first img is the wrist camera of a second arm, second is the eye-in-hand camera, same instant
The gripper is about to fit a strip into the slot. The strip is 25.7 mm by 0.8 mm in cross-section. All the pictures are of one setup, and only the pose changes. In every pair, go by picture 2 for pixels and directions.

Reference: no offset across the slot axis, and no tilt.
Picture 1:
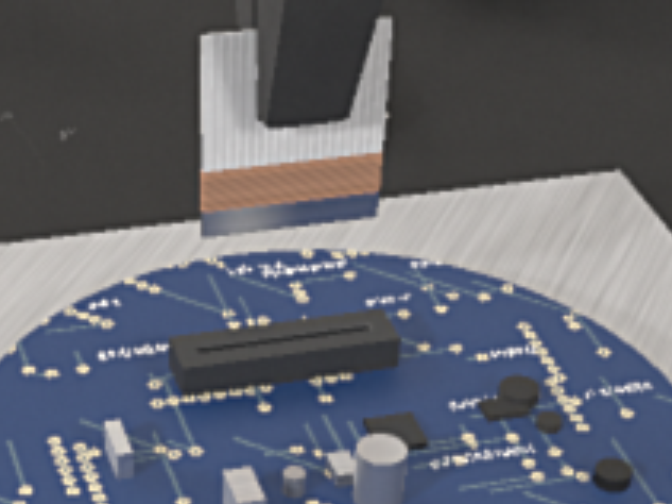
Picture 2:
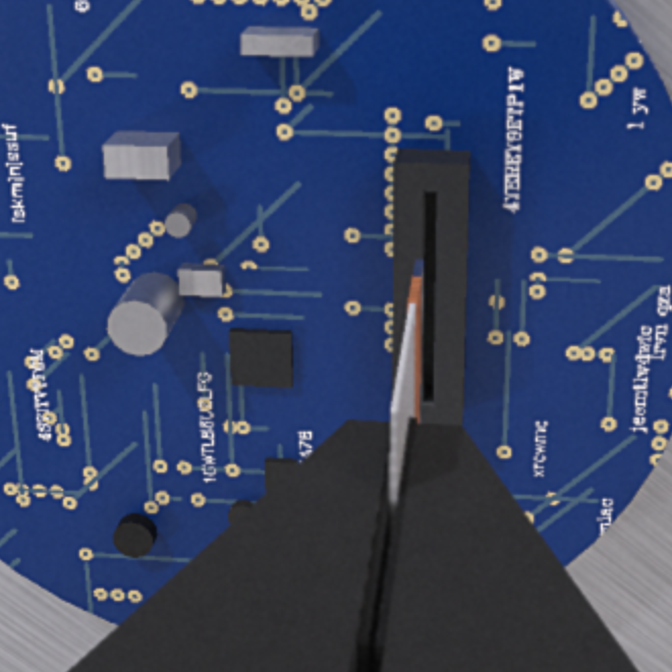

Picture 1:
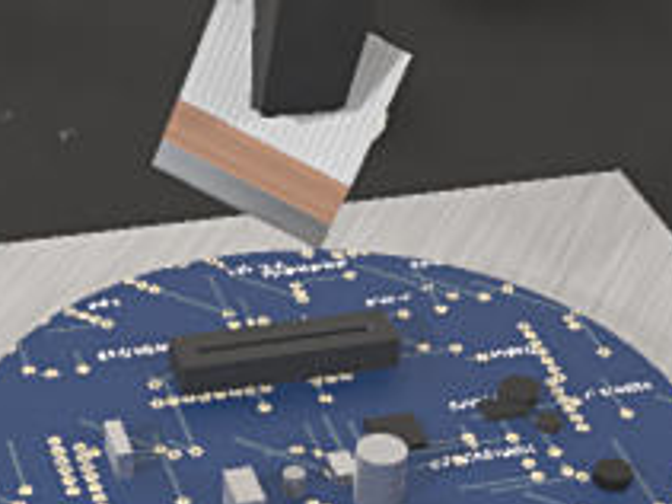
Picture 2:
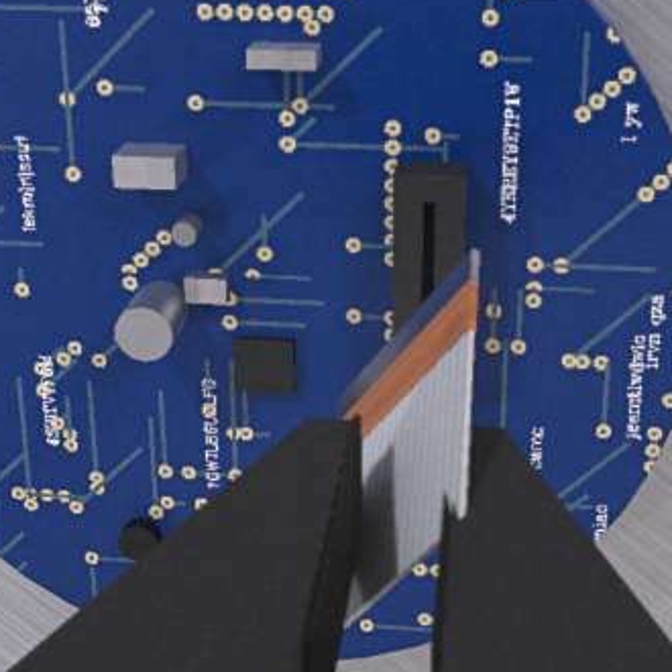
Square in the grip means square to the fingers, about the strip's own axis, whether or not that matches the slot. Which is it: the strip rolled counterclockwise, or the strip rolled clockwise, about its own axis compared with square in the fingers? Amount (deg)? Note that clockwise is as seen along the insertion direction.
Clockwise, 31.6°
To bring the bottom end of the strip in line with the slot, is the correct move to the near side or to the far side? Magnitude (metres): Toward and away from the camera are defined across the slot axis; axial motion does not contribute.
Far side, 0.008 m
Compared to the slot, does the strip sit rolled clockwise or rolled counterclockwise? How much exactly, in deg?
Clockwise, 31.8°
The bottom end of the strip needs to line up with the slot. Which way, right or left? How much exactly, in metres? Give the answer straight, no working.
Right, 0.002 m
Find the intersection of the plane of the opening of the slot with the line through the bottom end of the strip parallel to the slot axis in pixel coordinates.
x=421, y=245
